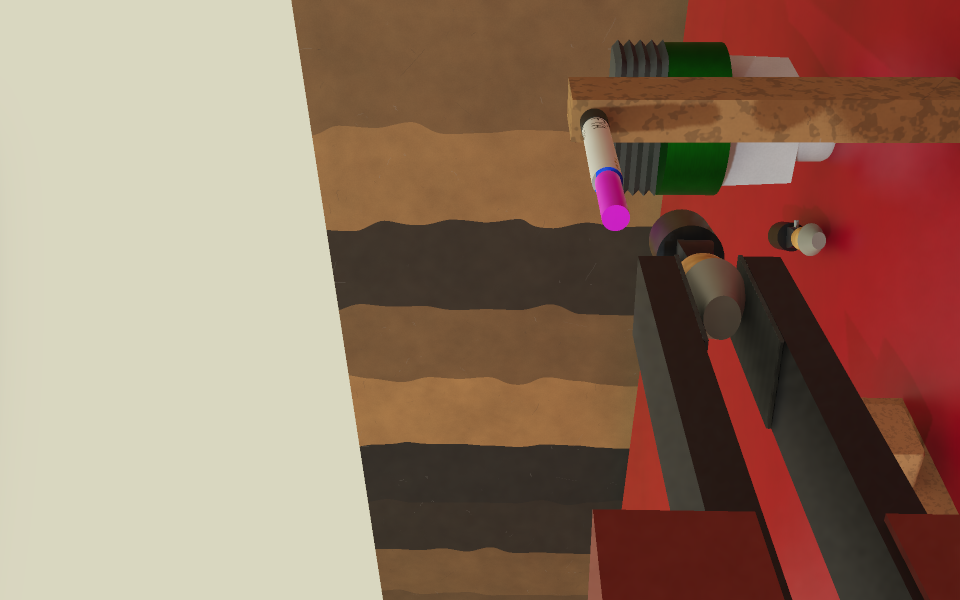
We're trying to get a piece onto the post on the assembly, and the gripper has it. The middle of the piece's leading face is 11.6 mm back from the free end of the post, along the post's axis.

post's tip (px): [615, 218]
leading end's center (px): [680, 239]
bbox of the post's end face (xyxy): [601, 205, 629, 230]
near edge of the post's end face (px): [612, 205]
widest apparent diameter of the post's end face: 28 px
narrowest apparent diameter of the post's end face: 26 px
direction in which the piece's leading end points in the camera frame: [0.08, -0.28, 0.96]
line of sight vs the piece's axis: 14°
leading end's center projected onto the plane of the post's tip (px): [671, 215]
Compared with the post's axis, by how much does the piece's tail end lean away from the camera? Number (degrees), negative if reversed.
-12
